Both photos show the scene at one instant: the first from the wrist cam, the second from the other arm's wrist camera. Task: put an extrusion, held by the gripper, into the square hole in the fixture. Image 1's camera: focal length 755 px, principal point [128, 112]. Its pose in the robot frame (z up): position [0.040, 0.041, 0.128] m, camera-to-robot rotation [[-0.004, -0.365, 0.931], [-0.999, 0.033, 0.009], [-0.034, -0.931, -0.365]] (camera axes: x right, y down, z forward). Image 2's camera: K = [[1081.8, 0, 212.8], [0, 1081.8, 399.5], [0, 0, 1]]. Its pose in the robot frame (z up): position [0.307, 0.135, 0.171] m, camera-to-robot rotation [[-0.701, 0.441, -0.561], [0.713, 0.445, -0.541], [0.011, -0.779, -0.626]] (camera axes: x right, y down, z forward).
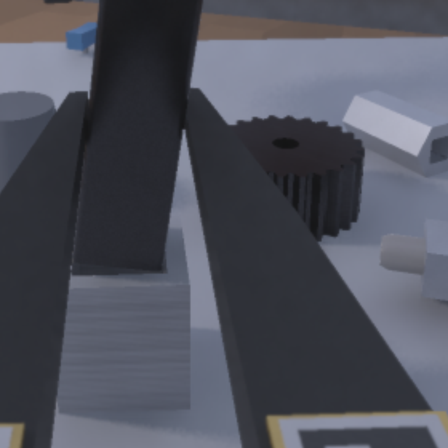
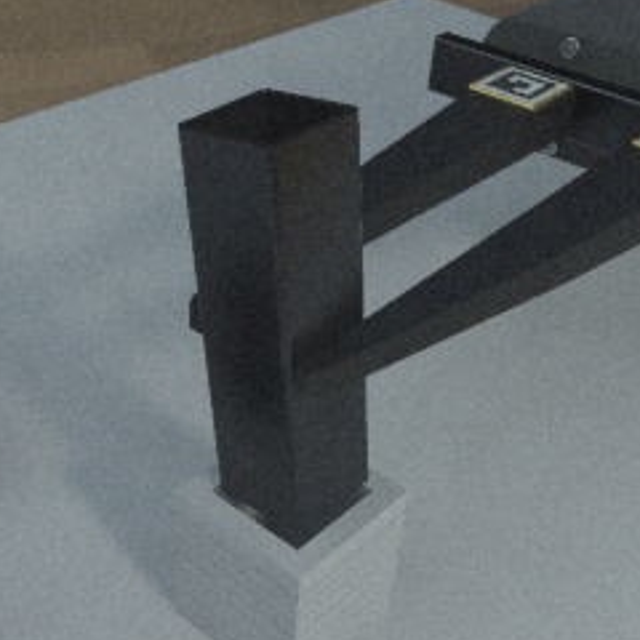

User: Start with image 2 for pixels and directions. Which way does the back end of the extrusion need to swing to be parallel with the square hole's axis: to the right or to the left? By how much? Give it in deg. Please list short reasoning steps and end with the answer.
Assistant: Tip at [294, 483]
50 mm back along its center line: [276, 232]
If it were straight, that would be at [313, 245]
The difference has a component of 38.7 px to the left
At about 6.43 px/mm, that's 38.7 / 6.43 = 6.0 mm
Its back end leans asin(6.0 / 50) = 7° that way, so its tip points to the right
=> 7 degrees right

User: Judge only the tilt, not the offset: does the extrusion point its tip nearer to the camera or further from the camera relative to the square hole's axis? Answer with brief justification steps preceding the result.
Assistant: If it were straight, the extrusion would be seen about 47° from end-on
It's seen about 52° from end-on
Its back end leans 52 - 47 = 5° further from the camera, so its tip points nearer to the camera
=> nearer

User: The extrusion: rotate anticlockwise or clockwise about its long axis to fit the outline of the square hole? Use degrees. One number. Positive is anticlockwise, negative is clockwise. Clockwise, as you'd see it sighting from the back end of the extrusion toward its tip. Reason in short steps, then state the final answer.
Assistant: Across its tip, its midline runs from [255, 463] to [336, 504]
Matched to the square hole, that would run from [254, 463] to [337, 504]
So it's rolled about 1° clockwise
=> 1
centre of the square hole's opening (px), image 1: [119, 249]
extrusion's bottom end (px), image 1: [118, 243]
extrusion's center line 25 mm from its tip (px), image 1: [130, 145]
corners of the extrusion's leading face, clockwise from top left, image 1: [78, 218], [159, 226], [162, 272], [71, 262]
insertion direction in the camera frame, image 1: [0.03, 0.93, 0.36]
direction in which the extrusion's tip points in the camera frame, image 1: [-0.11, 0.93, 0.36]
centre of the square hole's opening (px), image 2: [291, 490]
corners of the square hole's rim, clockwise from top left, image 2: [210, 490], [286, 437], [373, 490], [297, 550]
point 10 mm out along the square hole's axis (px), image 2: [294, 449]
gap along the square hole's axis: 1.7 mm
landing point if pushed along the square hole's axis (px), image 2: [294, 490]
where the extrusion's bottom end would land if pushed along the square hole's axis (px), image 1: [118, 250]
